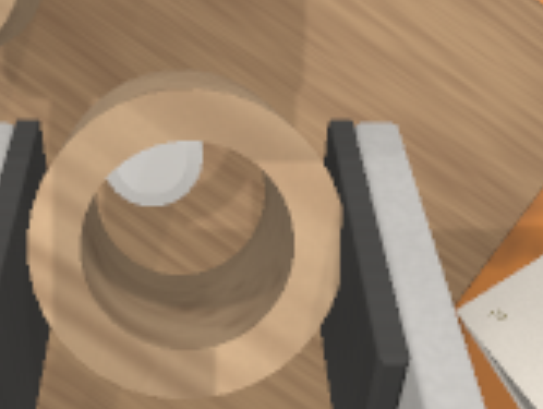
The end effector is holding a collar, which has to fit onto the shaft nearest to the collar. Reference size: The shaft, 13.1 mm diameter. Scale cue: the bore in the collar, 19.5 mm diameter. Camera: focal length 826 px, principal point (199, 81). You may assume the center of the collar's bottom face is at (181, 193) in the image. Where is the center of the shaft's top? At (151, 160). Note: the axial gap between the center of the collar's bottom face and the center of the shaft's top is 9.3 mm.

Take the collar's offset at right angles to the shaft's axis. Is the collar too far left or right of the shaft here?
right
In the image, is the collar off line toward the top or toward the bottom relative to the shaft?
Toward the bottom
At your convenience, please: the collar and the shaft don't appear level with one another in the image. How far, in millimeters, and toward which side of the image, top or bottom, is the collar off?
Toward the bottom, 2 mm
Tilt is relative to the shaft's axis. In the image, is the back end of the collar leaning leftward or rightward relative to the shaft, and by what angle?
Rightward, 3°
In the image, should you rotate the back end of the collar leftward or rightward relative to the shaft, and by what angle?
Leftward, 3°
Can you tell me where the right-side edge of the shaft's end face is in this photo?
(186, 160)
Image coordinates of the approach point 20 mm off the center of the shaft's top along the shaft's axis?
(139, 197)
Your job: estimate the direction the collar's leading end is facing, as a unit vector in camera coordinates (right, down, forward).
[-0.05, -0.10, 0.99]
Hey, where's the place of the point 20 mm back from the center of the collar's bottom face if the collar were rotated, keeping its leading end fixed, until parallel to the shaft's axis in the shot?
(176, 243)
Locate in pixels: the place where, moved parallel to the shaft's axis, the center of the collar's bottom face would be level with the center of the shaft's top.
(182, 176)
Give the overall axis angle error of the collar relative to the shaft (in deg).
3 degrees
